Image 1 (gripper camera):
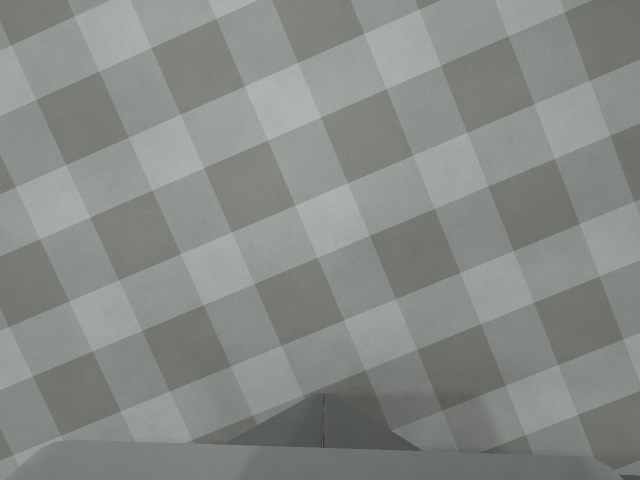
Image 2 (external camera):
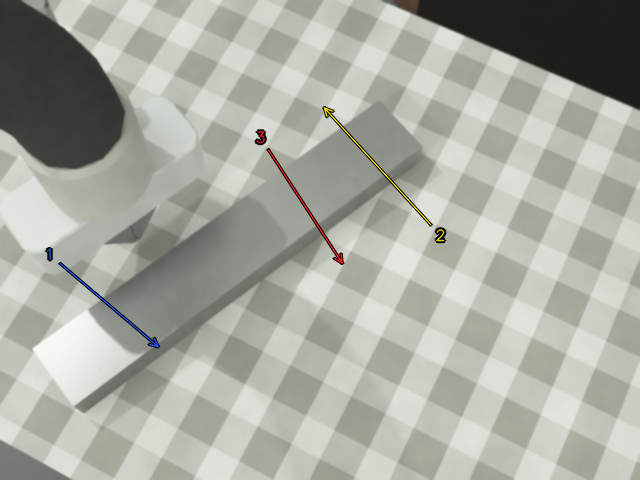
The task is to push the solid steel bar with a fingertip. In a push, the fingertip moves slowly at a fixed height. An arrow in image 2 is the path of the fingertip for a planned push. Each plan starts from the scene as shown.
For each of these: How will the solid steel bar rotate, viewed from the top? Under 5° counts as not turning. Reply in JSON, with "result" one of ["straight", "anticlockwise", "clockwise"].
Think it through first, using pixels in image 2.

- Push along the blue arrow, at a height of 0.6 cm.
Center of mass: [237, 250]
Path: [60, 263] to [157, 346]
Looking along the push, its line passes 7.2 cm right of the center of mass.
Pushing on the right turns it counterclockwise.
Answer: {"result": "anticlockwise"}

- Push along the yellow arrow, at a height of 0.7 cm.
Center of mass: [237, 250]
Path: [430, 224] to [324, 108]
Looking along the push, its line passes 10.1 cm right of the center of mass.
Pushing on the right turns it counterclockwise.
Answer: {"result": "anticlockwise"}
